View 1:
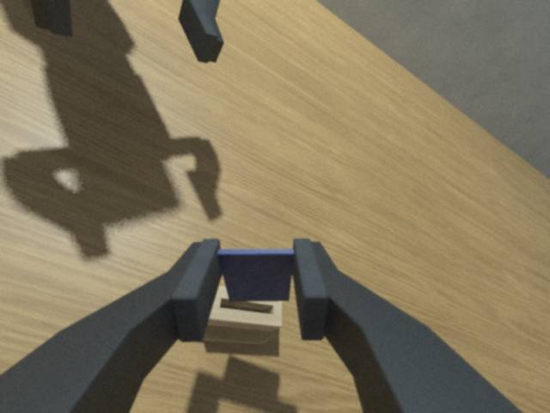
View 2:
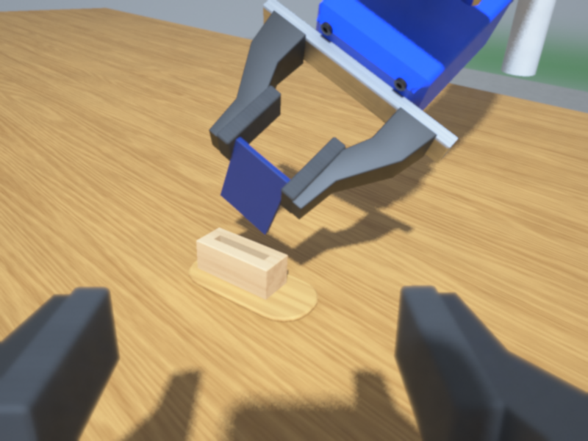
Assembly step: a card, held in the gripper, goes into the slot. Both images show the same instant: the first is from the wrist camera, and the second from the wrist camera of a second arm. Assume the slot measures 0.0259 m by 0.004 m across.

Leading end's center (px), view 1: (259, 299)
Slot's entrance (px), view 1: (248, 306)
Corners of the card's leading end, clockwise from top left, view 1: (230, 297), (288, 296), (289, 301), (229, 302)
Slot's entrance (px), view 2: (241, 247)
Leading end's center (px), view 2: (243, 213)
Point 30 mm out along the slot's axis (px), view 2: (240, 179)
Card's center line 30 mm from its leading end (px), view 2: (262, 163)
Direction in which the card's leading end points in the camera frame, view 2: [-0.29, 0.56, 0.78]
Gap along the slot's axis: 15.5 mm
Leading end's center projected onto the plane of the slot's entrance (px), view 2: (244, 247)
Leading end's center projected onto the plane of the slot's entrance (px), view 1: (245, 306)

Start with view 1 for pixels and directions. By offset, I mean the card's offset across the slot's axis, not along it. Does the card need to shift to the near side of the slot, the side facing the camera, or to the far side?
far

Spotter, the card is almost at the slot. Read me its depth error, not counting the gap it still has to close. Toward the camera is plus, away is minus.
+1.2 mm

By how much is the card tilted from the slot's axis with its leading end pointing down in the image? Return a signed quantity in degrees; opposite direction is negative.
24

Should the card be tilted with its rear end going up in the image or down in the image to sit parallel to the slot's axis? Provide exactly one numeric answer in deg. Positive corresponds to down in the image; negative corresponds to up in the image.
24

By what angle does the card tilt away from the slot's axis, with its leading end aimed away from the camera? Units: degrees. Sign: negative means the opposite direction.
16

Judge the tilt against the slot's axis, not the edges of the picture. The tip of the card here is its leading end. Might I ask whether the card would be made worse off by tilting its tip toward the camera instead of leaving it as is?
No

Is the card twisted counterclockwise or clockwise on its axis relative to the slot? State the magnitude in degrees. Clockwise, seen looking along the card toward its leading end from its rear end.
Clockwise, 1°

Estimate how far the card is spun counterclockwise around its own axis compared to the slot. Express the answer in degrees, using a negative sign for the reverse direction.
-1
